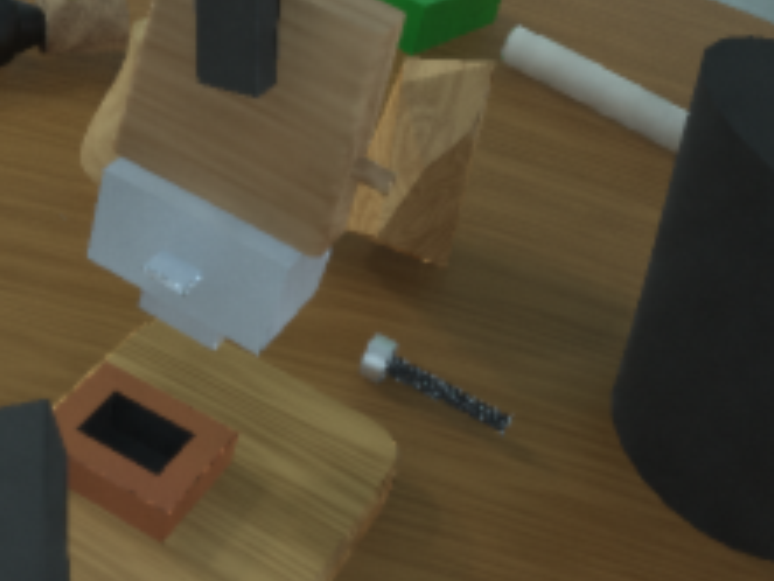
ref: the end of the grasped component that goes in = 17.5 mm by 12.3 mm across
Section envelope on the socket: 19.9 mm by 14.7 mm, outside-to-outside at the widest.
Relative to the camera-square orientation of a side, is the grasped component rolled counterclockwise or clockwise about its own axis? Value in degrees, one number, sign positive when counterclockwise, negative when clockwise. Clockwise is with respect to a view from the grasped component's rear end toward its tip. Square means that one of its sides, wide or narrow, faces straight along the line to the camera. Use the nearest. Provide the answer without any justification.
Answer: -20
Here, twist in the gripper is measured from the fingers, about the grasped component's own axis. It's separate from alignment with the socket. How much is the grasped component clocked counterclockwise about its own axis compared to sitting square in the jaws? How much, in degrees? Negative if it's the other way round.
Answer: 0
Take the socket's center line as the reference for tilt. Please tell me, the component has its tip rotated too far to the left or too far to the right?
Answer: Too far to the left.
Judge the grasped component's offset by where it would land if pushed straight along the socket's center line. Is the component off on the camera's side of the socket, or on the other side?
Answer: the other side
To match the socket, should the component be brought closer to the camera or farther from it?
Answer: Closer
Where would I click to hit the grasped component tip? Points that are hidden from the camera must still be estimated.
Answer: (191, 314)
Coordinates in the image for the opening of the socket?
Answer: (135, 431)
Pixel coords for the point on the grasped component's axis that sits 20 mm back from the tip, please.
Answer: (214, 235)
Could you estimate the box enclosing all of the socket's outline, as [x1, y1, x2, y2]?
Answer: [74, 390, 195, 476]
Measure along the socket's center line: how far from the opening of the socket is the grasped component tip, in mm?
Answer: 23.8 mm
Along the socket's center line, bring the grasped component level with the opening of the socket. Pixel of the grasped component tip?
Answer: (173, 400)
